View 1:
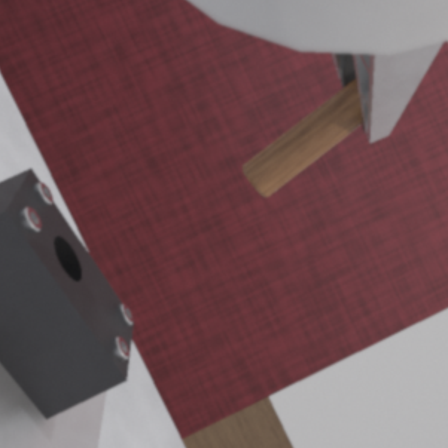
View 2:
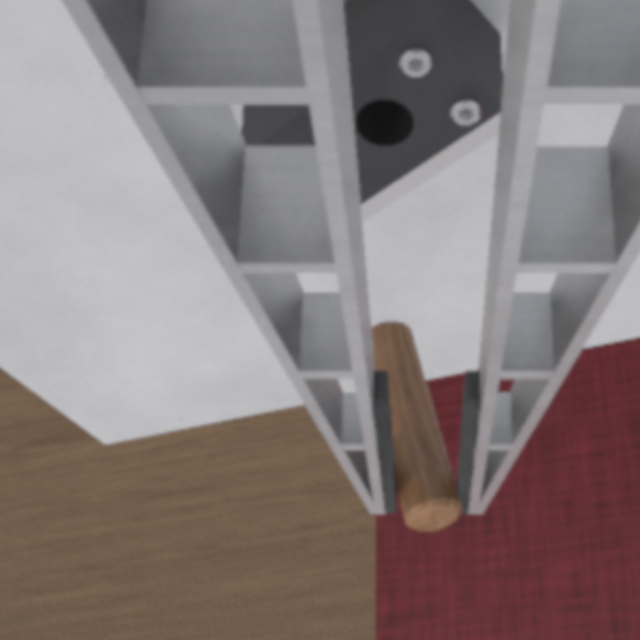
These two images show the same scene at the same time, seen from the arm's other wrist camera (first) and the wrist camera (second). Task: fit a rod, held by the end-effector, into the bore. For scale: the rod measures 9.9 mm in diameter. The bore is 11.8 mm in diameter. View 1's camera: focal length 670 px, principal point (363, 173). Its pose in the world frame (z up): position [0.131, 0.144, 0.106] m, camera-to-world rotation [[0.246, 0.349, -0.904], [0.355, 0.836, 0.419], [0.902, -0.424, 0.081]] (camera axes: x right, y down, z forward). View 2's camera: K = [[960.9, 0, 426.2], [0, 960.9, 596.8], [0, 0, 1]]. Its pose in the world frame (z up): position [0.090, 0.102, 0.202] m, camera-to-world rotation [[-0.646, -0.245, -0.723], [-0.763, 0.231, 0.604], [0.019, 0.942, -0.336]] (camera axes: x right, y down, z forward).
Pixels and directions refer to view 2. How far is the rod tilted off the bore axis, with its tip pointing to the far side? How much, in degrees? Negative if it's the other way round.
6.3

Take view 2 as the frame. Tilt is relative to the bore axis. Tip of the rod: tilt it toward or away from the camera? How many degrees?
Toward, 6.3°

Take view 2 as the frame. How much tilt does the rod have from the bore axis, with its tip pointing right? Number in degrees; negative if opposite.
-11.4

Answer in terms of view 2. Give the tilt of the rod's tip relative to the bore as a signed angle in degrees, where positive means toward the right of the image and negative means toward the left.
-11.4°

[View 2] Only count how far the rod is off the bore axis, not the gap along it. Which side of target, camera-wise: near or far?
Far.

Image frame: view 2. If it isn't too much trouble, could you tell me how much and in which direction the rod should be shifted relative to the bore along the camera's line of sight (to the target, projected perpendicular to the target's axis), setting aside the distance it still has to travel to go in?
6.0 mm toward the camera

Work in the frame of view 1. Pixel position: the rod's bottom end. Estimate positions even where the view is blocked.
(253, 183)

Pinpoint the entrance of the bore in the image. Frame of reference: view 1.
(68, 258)

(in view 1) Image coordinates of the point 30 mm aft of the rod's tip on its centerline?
(349, 108)

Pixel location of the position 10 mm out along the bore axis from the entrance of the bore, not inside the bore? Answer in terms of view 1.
(108, 240)

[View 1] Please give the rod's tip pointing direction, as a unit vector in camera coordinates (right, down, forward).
[-0.79, 0.61, -0.04]

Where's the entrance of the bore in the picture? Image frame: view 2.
(384, 123)

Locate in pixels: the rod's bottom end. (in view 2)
(386, 336)

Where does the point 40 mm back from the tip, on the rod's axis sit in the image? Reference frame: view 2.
(433, 515)

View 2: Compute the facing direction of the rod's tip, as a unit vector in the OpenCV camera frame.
[-0.22, -0.88, 0.42]

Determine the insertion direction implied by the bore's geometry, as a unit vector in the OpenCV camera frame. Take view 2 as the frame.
[-0.02, -0.94, 0.34]

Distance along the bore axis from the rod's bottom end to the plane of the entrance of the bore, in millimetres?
45.5 mm

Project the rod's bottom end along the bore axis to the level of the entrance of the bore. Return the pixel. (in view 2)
(385, 146)

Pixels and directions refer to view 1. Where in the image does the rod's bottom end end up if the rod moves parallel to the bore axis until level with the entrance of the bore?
(80, 263)

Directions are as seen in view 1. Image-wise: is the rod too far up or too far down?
Too far down
